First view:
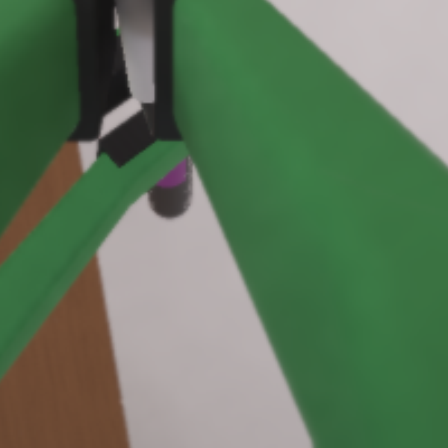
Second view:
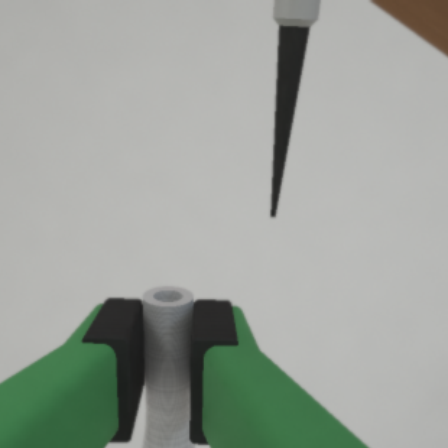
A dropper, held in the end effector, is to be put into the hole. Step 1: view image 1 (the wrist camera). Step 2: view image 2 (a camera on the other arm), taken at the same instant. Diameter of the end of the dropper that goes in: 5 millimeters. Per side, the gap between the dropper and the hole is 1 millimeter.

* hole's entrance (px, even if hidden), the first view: (161, 65)
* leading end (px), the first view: (153, 134)
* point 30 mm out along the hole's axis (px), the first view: (158, 15)
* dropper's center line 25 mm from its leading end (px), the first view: (149, 98)
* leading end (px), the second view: (273, 217)
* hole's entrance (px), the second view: (168, 296)
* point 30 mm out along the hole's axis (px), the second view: (167, 165)
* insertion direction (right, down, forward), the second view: [-0.01, 0.88, 0.48]
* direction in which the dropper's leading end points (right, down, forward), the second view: [-0.04, 0.87, 0.50]
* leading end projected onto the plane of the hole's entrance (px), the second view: (263, 334)
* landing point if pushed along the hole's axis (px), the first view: (156, 166)
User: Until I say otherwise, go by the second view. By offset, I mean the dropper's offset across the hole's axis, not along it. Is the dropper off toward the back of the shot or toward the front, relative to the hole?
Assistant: Toward the front
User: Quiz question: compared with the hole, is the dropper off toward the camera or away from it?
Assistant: Toward it
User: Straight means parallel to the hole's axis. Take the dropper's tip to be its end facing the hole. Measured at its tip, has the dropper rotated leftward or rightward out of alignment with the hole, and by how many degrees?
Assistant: Leftward, 2°
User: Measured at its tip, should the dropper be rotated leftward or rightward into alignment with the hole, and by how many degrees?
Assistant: Rightward, 2°
